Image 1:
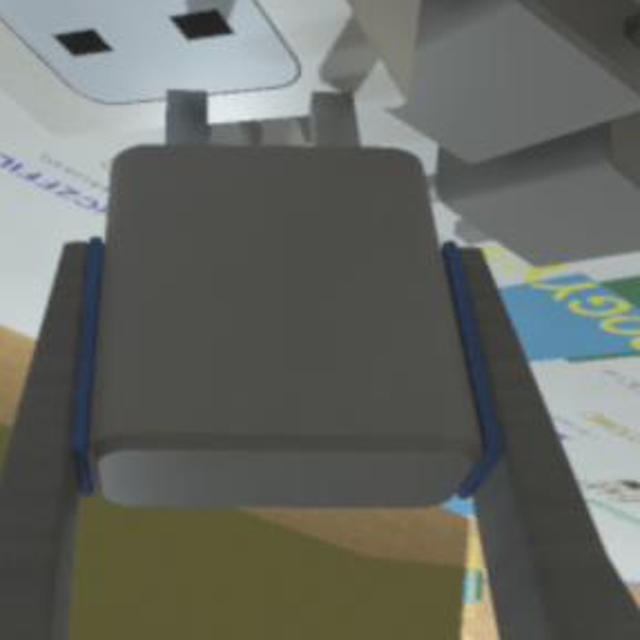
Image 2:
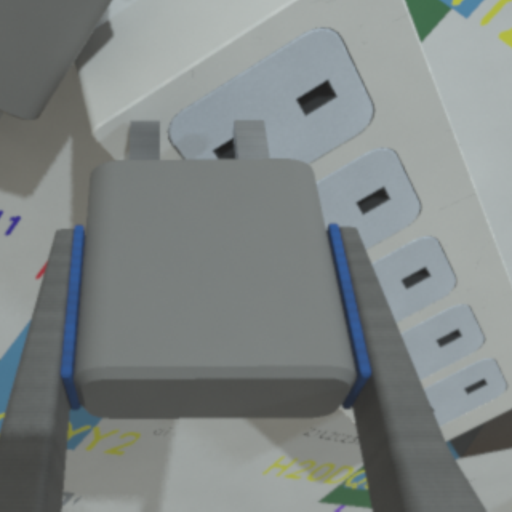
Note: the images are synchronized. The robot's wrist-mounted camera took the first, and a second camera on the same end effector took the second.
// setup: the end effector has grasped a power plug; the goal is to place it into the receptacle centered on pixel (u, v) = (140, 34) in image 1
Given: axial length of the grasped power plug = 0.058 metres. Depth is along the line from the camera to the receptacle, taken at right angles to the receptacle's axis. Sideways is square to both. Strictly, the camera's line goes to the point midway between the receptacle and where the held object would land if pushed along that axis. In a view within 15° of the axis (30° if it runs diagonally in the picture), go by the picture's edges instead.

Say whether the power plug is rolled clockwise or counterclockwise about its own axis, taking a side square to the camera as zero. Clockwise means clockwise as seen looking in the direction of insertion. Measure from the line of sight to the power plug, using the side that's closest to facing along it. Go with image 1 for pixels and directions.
clockwise
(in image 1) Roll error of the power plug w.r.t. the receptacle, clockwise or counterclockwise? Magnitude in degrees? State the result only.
29° clockwise
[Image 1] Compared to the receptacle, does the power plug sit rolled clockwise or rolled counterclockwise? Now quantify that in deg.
29° clockwise
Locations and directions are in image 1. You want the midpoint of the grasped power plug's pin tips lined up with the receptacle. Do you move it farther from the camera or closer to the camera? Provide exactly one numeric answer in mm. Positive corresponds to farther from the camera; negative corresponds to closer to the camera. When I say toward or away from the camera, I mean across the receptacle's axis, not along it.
-3.0
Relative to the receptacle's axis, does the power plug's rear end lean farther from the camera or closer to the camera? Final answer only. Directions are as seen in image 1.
closer
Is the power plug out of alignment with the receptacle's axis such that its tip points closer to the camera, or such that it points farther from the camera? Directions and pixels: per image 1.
farther
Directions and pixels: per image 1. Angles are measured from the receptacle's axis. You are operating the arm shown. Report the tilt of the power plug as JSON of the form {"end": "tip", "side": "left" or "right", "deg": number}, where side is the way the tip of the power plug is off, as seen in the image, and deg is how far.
{"end": "tip", "side": "left", "deg": 11}
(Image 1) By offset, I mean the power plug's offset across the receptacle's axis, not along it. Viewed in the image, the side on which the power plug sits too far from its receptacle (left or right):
Right
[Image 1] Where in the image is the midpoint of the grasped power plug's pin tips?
[258, 97]
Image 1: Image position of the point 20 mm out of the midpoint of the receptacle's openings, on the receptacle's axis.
[104, 147]
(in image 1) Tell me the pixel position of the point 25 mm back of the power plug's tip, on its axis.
[266, 233]
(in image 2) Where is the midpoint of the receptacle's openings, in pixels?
[274, 123]
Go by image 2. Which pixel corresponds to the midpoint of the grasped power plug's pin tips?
[196, 125]
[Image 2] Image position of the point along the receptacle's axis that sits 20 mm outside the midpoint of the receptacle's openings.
[309, 179]
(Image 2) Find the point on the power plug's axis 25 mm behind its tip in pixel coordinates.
[202, 222]
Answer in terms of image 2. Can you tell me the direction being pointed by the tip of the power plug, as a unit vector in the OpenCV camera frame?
[0.00, -0.74, 0.67]
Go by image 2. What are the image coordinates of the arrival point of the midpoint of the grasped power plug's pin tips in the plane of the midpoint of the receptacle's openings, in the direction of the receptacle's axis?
[192, 116]
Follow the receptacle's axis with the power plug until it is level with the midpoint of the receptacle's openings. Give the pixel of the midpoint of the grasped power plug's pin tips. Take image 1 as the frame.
[262, 79]
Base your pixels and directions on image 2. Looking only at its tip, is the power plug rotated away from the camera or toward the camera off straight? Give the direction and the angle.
Toward the camera, 5°
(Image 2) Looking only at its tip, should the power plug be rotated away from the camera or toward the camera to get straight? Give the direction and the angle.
Away from the camera, 5°
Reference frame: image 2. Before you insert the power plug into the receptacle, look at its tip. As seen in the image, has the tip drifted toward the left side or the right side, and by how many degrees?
The right side, 16 degrees
